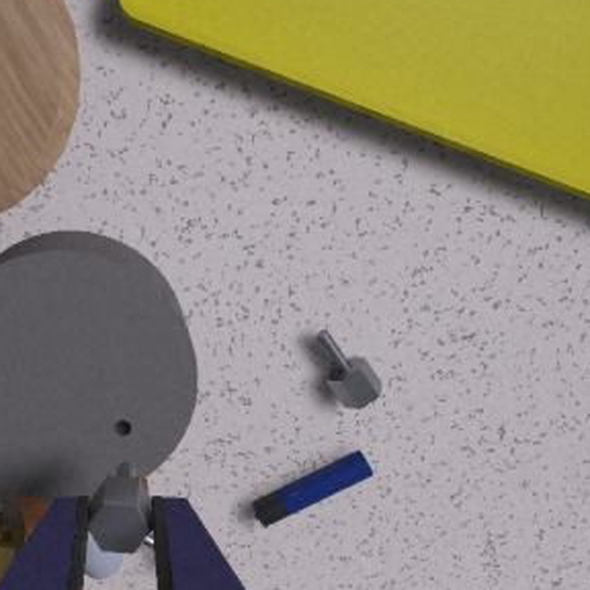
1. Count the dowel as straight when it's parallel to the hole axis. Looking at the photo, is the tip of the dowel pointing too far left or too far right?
It's pointing too far right.

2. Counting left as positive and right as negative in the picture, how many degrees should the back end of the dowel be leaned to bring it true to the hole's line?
-4°

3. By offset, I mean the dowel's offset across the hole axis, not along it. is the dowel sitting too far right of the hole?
yes

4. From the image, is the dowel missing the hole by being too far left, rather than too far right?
No
